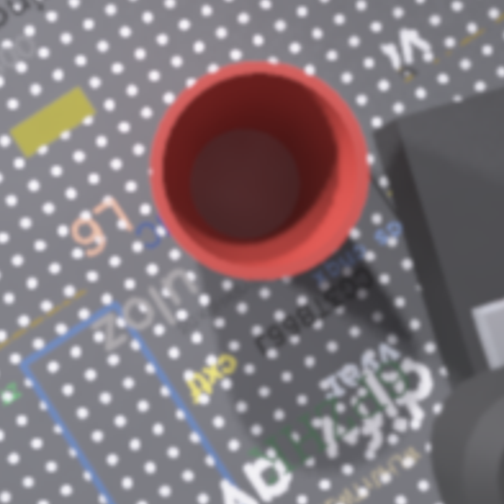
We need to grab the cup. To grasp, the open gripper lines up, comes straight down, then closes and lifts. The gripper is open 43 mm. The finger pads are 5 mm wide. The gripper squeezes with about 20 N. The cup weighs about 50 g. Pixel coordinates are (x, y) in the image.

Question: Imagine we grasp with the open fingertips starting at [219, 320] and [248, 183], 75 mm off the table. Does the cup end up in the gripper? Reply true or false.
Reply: true
